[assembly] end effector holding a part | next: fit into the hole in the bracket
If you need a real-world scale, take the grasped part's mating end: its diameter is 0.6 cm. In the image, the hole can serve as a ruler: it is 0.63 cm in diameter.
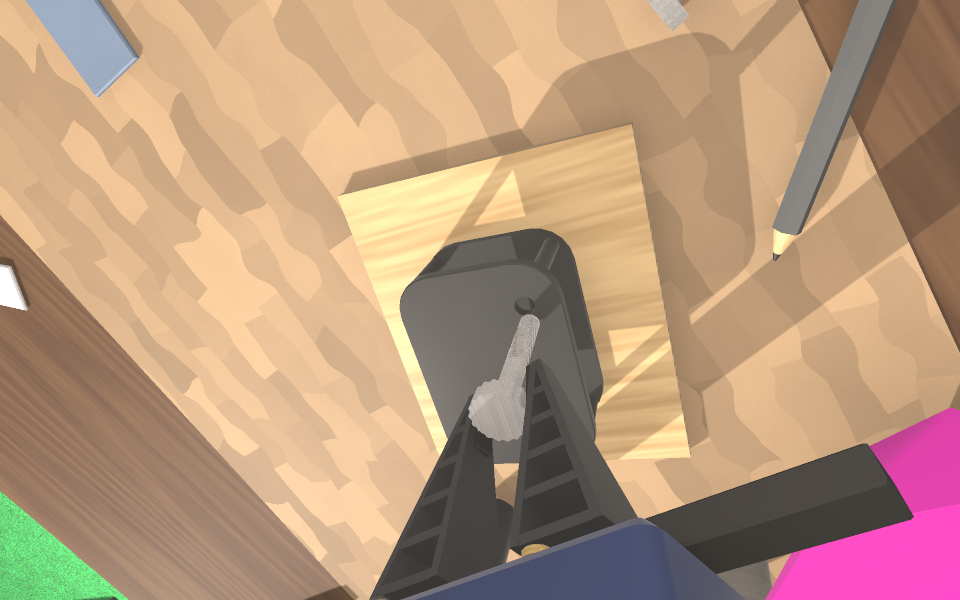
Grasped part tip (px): (530, 322)
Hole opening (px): (524, 306)
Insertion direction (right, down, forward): [0.28, -0.45, 0.85]
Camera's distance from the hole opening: 16.4 cm
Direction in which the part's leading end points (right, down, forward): [0.25, -0.50, 0.83]
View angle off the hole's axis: 30.1 deg
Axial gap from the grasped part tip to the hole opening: 1.9 mm
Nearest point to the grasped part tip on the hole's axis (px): (523, 309)
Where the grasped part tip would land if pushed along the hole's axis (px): (531, 319)
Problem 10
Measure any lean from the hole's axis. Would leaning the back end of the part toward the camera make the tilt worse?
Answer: No
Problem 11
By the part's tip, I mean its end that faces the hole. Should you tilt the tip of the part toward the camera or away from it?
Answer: away
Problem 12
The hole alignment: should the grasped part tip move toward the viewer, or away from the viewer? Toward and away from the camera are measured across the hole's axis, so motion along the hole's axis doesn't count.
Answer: Toward
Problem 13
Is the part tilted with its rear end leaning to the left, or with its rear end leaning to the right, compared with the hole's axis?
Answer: Right
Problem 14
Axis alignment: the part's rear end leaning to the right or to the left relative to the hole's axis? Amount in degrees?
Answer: Right, 2.3 deg
